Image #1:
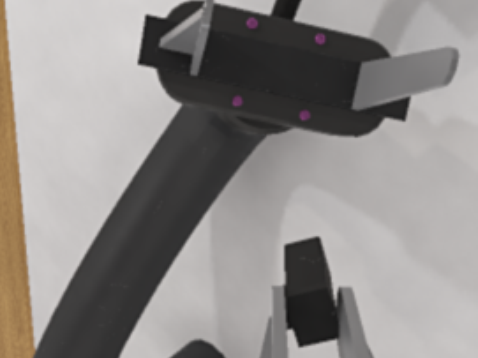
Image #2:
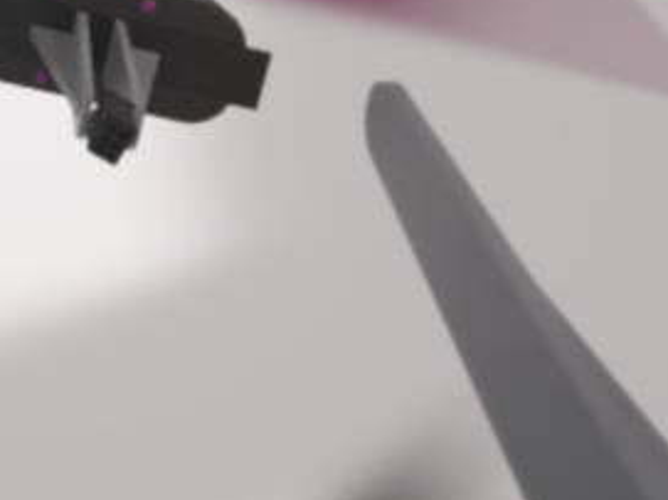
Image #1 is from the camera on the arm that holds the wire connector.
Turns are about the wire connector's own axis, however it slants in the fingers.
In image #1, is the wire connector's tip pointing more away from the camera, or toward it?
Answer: away
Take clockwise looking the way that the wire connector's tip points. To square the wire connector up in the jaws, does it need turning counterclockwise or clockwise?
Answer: clockwise
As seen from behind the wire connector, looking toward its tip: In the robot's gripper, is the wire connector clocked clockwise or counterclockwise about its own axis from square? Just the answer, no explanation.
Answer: counterclockwise
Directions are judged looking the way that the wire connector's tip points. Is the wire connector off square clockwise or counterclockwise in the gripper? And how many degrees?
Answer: counterclockwise, 18°
